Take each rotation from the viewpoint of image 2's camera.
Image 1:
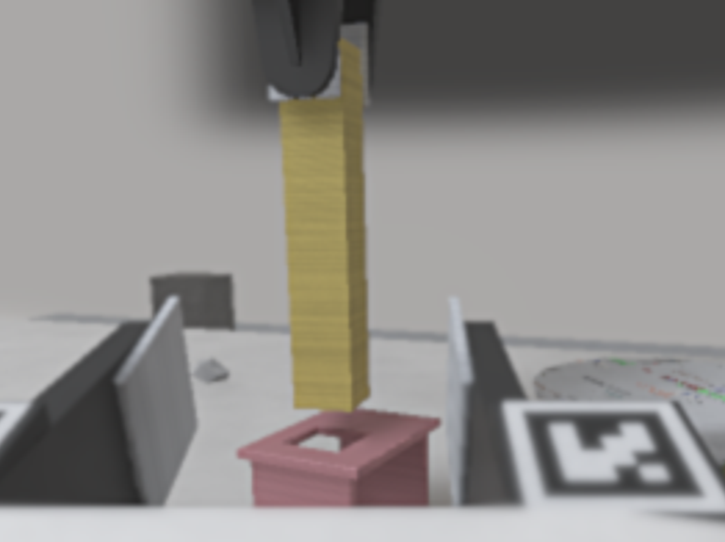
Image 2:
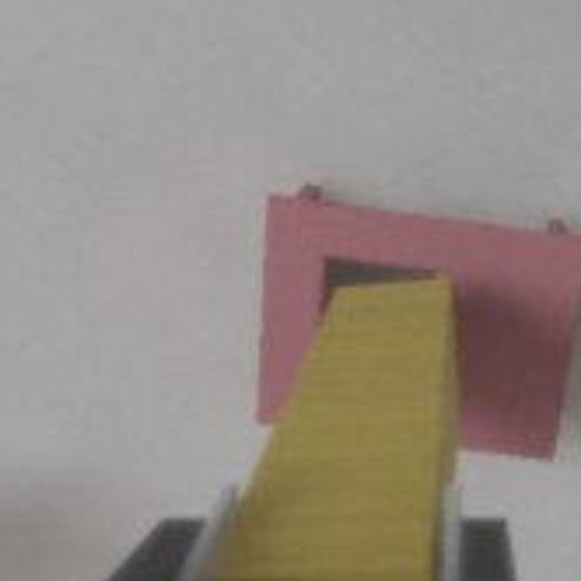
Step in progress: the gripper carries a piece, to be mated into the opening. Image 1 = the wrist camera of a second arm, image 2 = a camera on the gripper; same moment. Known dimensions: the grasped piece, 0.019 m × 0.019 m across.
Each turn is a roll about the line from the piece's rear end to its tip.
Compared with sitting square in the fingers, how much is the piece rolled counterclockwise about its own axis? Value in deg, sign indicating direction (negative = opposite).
4
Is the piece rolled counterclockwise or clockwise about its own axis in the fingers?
counterclockwise
